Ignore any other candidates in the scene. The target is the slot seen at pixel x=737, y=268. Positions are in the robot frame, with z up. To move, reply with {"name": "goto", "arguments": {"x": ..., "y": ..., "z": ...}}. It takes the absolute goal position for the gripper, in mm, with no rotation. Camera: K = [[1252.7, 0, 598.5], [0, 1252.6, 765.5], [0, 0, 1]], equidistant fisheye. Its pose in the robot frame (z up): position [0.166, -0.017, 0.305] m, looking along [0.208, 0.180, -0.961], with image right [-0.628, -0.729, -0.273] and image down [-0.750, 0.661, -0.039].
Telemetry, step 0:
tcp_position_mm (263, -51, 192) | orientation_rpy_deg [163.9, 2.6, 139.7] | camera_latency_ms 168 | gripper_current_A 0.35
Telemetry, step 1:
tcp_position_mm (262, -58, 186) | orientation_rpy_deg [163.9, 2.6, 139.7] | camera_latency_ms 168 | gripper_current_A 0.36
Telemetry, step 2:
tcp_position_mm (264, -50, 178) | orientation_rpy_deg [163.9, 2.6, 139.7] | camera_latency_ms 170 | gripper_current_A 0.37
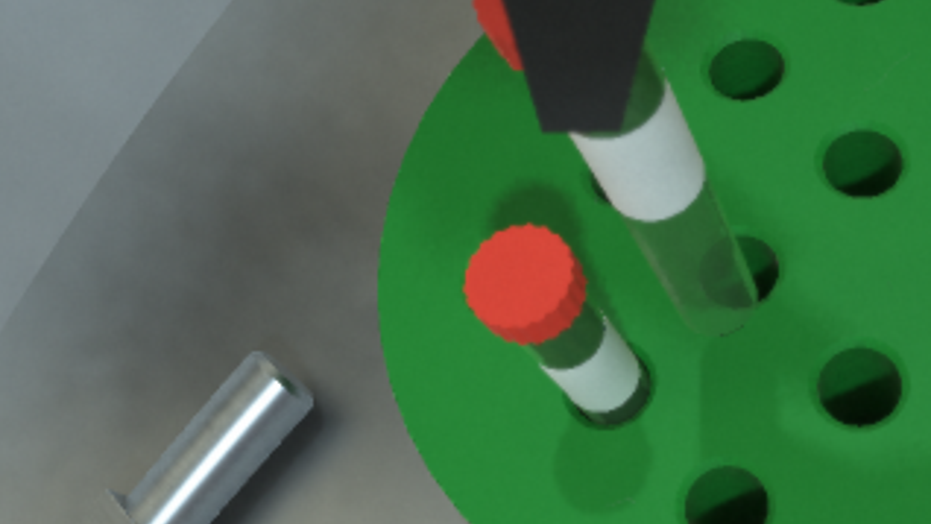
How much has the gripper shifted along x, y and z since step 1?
(2, 8, -8)
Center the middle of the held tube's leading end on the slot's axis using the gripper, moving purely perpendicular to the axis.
{"name": "goto", "arguments": {"x": 276, "y": -61, "z": 178}}
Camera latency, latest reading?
170 ms
